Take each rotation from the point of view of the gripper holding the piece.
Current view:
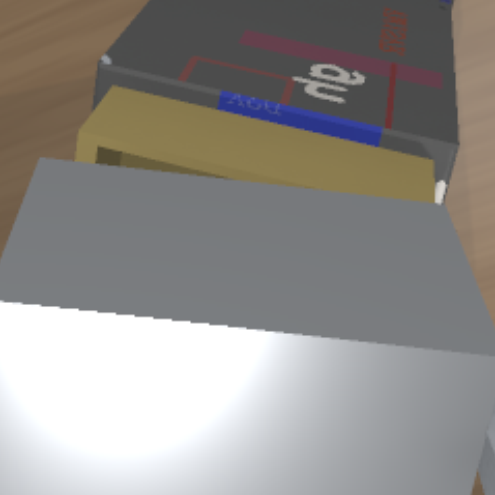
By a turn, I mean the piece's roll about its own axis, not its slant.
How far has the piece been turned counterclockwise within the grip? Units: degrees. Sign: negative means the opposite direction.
-7
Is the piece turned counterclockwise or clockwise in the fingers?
Clockwise
